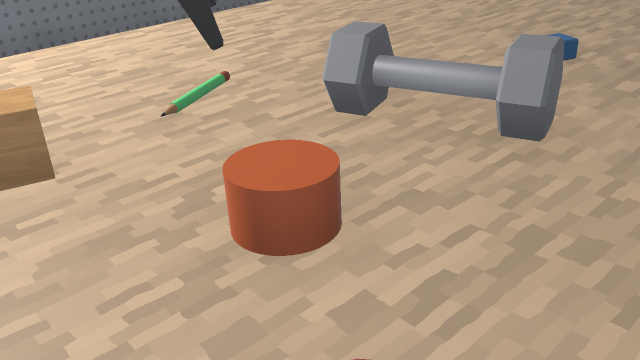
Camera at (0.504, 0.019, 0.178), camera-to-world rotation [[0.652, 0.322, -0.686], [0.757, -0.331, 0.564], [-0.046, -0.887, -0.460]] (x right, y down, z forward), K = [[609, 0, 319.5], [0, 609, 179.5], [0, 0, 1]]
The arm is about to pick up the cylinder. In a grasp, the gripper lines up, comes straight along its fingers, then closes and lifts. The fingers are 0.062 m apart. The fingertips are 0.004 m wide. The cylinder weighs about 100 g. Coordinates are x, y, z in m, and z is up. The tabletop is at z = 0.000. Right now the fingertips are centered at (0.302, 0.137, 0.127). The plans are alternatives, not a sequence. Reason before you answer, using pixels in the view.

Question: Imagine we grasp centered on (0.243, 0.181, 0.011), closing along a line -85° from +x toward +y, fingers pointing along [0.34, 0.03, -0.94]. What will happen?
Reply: Open fingertips: (206, 220) and (289, 179)
Their height above the table: 0.011 m
Way in: clear.
The fingers overlap it by 0.028 m from their tips.
They meet a corner or a slope.
That's too steep for friction to hold.
Answer: It slips out as the fingers close.

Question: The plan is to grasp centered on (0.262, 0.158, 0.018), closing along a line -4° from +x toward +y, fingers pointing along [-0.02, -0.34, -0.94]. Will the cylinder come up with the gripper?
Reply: Open fingertips: (206, 193) and (266, 239)
Their height above the table: 0.018 m
Way in: clear.
The fingers overlap it by 0.022 m from their tips.
They meet a corner or a slope.
That's too steep for friction to hold.
Answer: No
